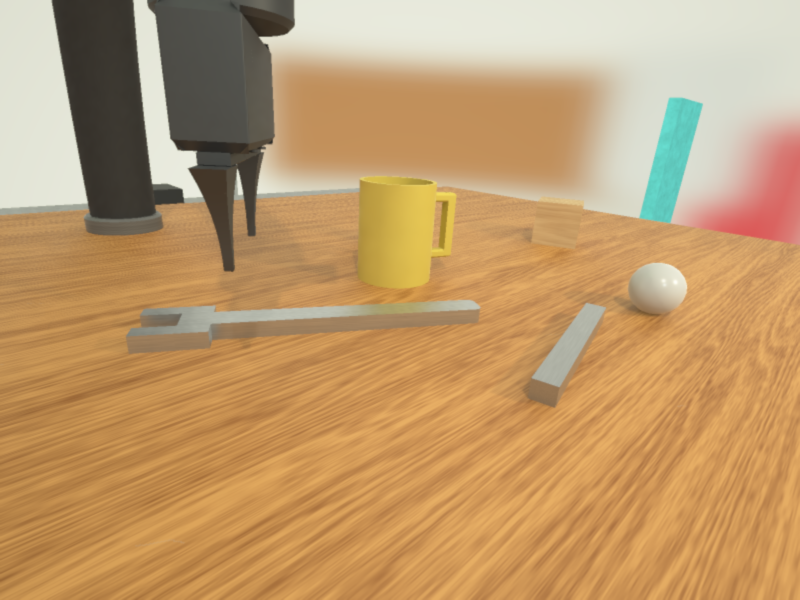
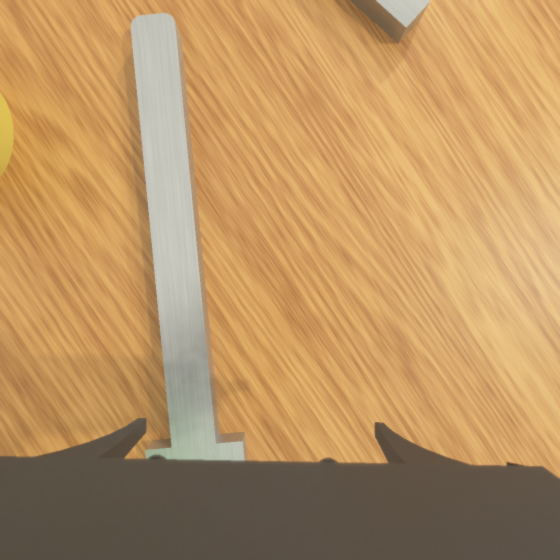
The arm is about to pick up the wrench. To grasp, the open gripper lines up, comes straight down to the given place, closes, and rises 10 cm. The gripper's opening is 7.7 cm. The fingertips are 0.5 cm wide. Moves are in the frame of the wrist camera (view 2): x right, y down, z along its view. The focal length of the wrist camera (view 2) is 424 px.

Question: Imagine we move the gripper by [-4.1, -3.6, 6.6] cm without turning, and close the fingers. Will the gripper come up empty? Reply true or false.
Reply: false
